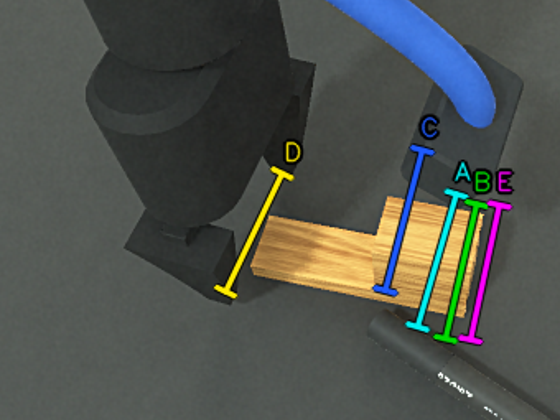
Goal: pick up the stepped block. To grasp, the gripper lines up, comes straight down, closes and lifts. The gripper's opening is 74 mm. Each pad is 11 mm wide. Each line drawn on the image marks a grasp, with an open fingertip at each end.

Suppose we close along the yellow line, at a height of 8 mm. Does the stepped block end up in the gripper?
No.
